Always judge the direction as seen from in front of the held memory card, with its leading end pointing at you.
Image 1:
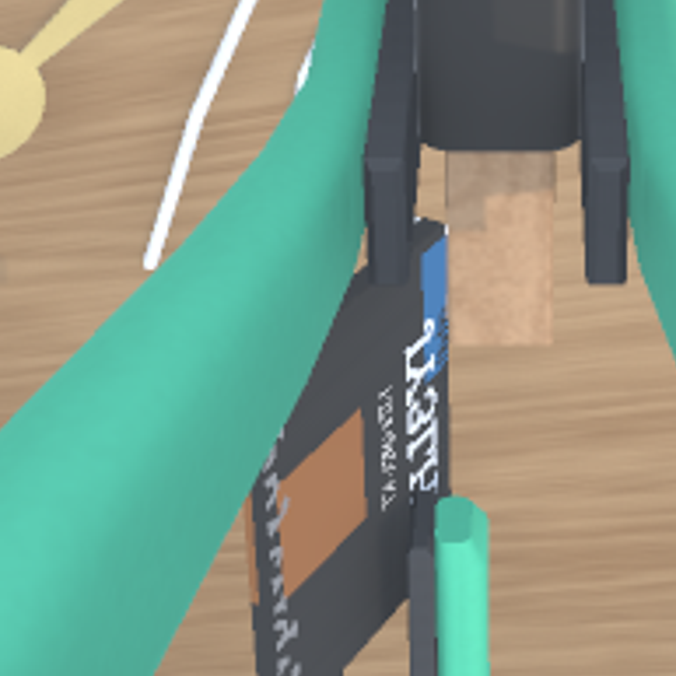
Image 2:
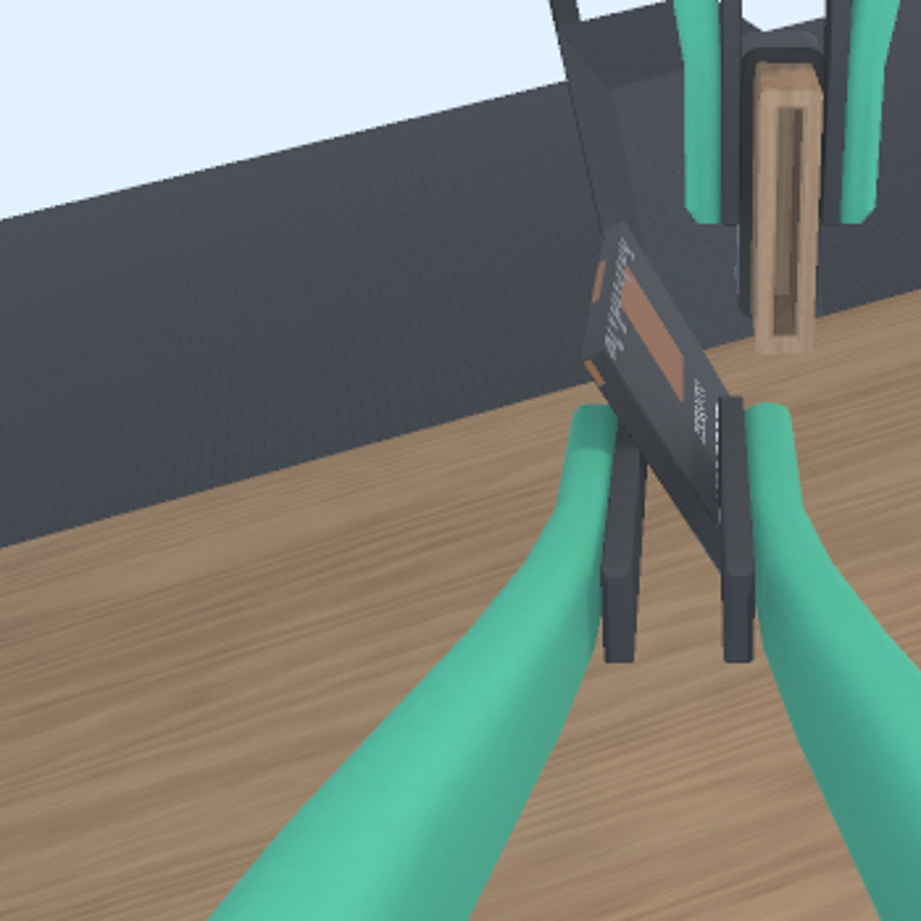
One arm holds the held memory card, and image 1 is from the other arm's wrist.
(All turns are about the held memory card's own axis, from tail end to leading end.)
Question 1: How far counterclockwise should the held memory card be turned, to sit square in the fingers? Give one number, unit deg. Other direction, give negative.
29.3

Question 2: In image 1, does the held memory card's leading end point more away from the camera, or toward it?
toward
